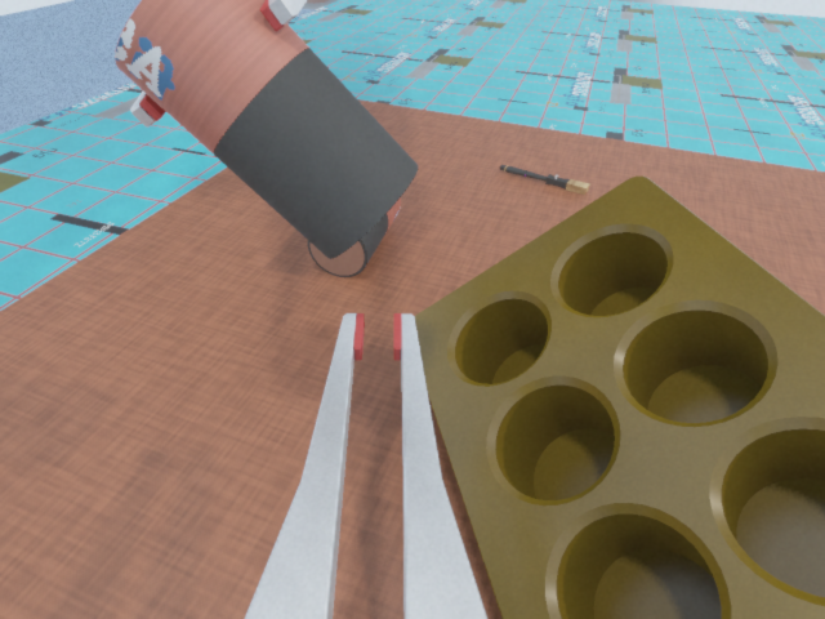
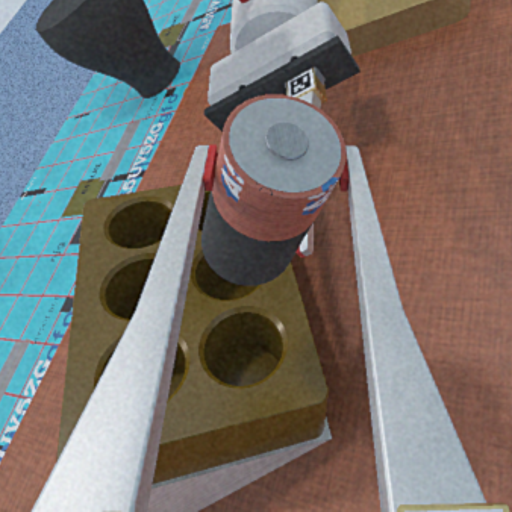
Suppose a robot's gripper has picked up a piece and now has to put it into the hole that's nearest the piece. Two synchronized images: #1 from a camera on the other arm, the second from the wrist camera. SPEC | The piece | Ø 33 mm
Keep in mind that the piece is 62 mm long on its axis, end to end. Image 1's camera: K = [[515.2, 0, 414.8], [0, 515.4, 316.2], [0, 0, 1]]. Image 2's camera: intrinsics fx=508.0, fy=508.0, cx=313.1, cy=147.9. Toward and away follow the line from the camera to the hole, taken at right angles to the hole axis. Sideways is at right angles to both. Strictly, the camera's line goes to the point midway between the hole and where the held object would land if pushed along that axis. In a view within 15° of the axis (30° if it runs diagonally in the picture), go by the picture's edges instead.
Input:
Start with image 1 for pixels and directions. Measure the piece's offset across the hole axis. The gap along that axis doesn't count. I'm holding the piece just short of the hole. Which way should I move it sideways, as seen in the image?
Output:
Right.

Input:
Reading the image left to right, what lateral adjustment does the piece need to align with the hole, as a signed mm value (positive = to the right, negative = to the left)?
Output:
+5.8 mm

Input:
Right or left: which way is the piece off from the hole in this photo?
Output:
It's off to the left.

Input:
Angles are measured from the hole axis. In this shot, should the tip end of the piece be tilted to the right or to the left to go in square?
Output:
It should be tilted to the left.

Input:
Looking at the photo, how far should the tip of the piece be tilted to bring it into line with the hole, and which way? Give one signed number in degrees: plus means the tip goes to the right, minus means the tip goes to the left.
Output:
-6°

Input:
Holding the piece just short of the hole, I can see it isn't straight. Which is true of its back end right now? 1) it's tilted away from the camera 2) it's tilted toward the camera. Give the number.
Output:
1
